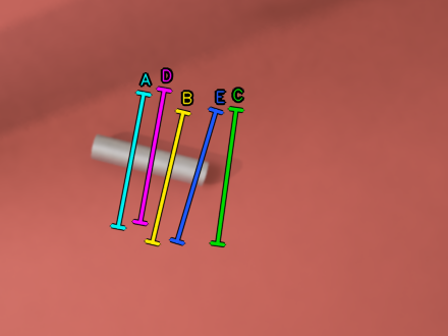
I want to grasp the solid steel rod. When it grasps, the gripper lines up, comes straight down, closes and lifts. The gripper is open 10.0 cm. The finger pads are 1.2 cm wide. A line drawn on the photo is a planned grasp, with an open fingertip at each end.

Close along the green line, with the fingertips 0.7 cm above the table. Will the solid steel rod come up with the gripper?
No.
